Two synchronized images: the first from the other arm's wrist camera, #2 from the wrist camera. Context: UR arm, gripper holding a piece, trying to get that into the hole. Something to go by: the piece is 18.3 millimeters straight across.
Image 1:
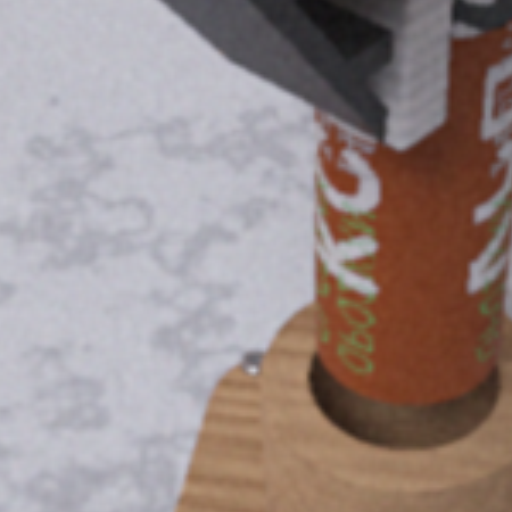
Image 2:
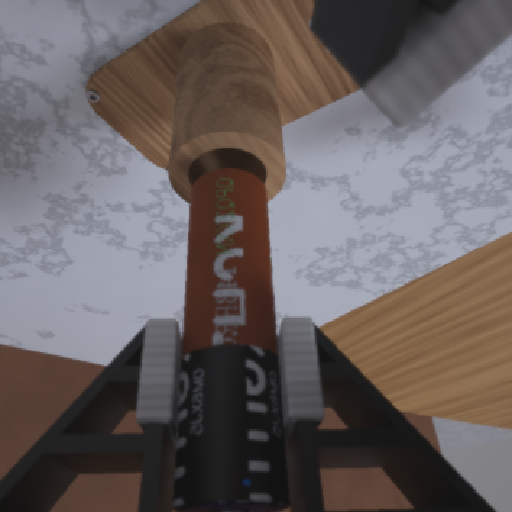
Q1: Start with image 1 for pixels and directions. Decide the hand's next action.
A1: It's lined up and straight, so push it straight in.
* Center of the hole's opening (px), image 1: (403, 377)
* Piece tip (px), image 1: (407, 339)
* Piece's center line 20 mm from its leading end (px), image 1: (414, 183)
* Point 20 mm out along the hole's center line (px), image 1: (410, 228)
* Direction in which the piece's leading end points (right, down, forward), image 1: [0.04, 0.78, 0.63]
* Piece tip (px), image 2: (228, 193)
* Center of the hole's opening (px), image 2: (227, 176)
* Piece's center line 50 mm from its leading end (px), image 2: (230, 410)
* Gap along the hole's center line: 6.0 mm
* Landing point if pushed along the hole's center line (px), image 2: (228, 175)
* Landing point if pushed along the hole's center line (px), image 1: (405, 380)

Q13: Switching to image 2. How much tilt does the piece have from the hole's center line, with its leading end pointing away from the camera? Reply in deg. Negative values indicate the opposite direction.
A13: 0
